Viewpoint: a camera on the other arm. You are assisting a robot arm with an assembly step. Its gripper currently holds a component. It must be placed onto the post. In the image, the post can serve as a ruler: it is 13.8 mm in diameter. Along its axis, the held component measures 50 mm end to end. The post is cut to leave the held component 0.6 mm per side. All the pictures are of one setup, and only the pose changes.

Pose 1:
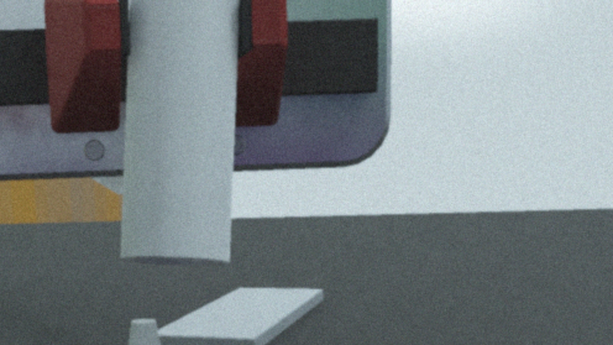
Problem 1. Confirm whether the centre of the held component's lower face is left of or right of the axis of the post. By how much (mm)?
5.6 mm right

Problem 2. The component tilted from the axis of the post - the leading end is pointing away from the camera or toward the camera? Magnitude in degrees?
10° toward
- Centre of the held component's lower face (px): [174, 262]
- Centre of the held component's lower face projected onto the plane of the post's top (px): [177, 319]
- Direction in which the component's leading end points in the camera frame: [-0.04, 1.00, 0.01]
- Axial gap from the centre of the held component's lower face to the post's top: 9.8 mm

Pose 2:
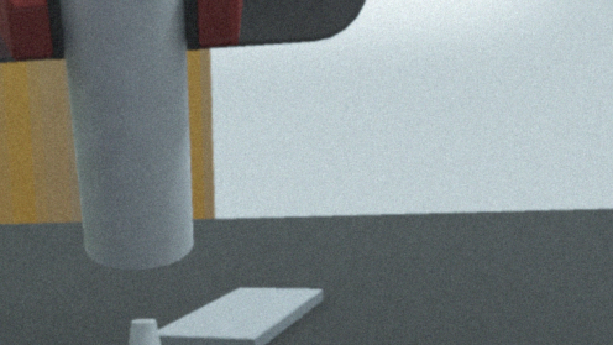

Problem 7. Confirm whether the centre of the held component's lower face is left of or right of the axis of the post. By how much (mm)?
0.2 mm left

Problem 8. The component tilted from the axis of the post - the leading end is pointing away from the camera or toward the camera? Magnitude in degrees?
21° away
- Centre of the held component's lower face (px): [139, 246]
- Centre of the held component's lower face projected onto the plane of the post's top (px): [142, 319]
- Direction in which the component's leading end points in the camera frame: [0.05, 0.85, 0.53]
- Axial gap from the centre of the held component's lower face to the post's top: 12.5 mm

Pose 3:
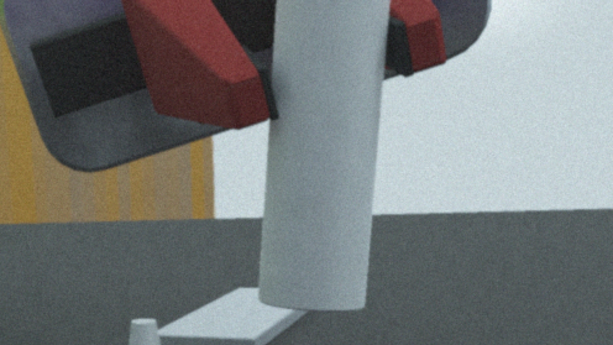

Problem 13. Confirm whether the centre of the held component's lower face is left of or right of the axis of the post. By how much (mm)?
28.4 mm right

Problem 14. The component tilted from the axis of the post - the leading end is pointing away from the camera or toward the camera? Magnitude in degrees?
1° toward
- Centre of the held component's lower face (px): [310, 303]
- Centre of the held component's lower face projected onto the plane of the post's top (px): [310, 311]
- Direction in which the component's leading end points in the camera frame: [-0.05, 0.98, 0.18]
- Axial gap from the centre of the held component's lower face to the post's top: 1.4 mm

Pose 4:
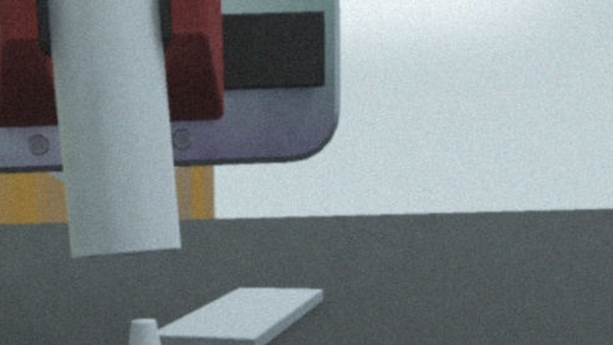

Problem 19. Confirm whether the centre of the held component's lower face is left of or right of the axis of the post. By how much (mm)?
2.3 mm left

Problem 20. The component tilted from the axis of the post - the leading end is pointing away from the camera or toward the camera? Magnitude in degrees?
7° toward
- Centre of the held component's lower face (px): [126, 254]
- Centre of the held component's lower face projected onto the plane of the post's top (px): [129, 322]
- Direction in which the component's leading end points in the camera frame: [0.09, 0.99, 0.07]
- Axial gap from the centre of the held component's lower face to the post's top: 11.4 mm

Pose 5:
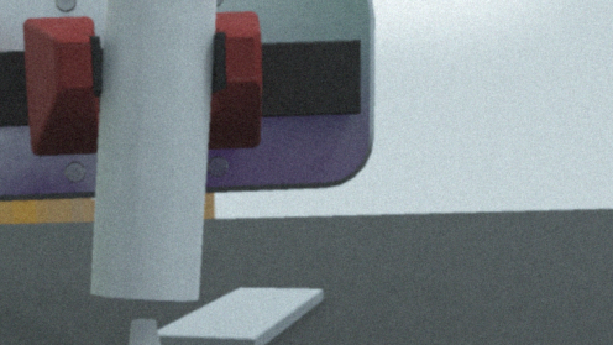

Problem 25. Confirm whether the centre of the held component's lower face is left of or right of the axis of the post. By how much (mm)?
0.3 mm right

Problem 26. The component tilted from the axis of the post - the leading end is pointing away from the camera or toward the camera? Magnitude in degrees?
5° toward
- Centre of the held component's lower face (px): [144, 298]
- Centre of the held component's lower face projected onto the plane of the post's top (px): [145, 320]
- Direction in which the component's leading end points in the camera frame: [-0.06, 0.99, 0.10]
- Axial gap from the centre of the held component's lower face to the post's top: 3.8 mm

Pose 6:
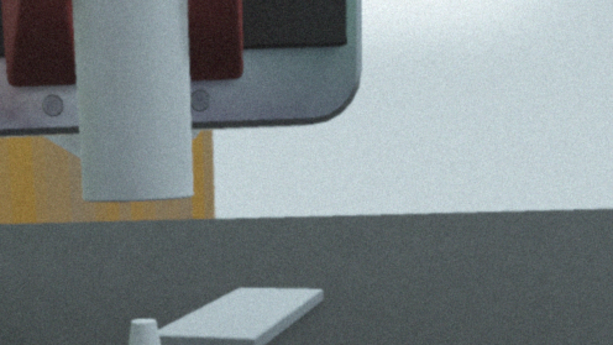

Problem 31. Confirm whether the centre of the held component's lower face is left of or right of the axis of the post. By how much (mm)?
0.0 mm

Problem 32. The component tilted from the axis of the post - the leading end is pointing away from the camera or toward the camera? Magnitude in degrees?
0°
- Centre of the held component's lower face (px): [138, 198]
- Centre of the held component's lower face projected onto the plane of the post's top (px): [143, 321]
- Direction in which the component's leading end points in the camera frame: [0.04, 0.98, 0.19]
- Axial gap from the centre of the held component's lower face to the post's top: 20.4 mm

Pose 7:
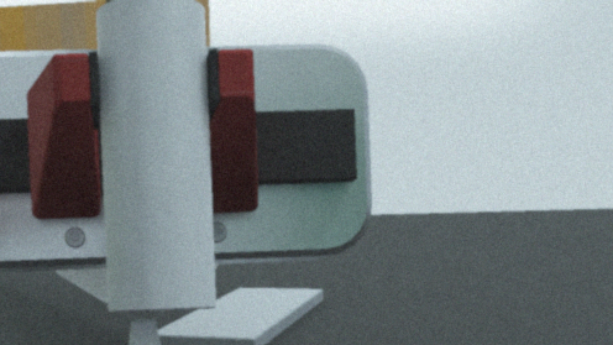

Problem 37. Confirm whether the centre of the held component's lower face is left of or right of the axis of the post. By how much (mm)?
3.2 mm right

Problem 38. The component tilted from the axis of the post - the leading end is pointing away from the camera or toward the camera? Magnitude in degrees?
10° toward
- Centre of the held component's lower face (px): [162, 310]
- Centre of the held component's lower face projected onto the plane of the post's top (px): [162, 320]
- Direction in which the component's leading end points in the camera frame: [0.04, 1.00, 0.02]
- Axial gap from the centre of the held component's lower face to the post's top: 1.6 mm

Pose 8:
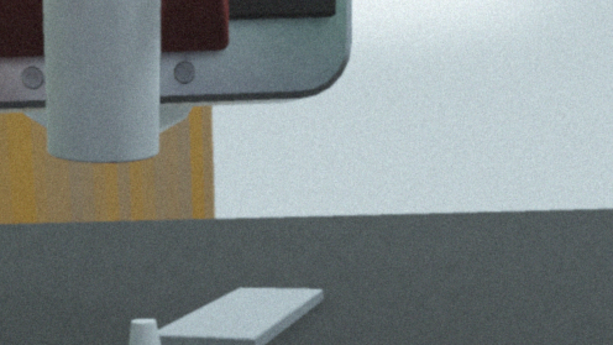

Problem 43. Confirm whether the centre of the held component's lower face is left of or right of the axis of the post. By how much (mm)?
5.4 mm left

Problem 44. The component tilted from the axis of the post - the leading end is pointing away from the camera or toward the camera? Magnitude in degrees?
11° away
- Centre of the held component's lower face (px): [103, 152]
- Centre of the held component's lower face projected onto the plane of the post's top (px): [111, 321]
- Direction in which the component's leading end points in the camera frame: [-0.02, 0.93, 0.37]
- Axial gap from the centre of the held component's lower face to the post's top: 28.1 mm
